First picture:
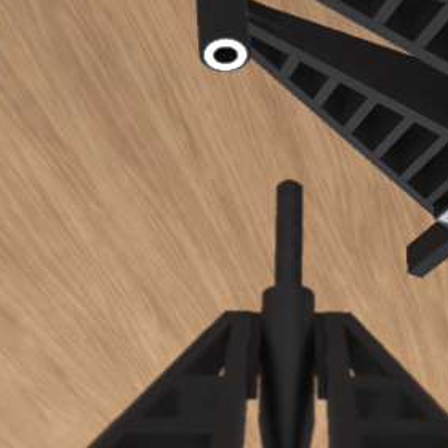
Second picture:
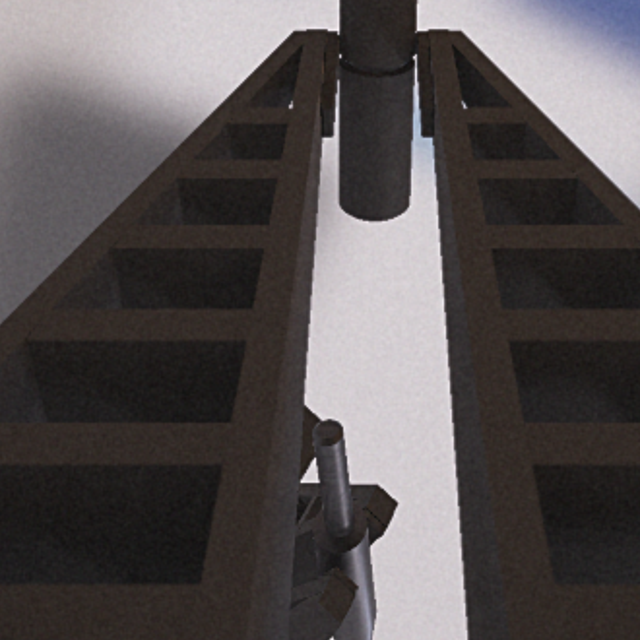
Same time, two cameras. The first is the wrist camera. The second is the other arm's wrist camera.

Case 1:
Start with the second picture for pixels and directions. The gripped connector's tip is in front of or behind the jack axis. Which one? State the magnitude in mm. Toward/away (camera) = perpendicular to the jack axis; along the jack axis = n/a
6.1 mm in front
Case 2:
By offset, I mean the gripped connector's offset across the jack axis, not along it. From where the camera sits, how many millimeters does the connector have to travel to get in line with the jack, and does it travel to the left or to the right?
5.5 mm, to the right
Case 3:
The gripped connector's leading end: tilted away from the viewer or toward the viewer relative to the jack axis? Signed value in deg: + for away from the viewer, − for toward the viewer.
-5
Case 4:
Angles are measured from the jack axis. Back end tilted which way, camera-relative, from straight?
Away from the camera.
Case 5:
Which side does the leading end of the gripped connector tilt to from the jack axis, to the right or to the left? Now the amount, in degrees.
5° left
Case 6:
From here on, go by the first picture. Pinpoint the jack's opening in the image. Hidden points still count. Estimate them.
(225, 55)
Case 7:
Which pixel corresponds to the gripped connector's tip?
(289, 184)
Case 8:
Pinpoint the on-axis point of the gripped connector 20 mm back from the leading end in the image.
(288, 308)
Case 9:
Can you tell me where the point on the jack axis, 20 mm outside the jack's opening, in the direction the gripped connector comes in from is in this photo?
(233, 149)
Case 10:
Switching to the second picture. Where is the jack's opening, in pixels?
(374, 203)
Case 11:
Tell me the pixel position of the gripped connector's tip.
(327, 429)
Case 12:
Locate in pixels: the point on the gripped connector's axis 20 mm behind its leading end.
(341, 536)
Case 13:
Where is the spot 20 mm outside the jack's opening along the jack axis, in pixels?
(371, 337)
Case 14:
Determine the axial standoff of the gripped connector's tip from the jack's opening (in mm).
29.0
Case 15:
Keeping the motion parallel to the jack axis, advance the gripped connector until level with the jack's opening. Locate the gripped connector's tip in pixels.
(328, 231)
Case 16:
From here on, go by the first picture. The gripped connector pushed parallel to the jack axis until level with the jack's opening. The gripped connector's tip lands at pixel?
(271, 42)
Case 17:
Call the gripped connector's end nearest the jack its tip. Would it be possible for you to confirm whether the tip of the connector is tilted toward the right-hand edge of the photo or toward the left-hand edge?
It is tilted toward the right-hand edge.
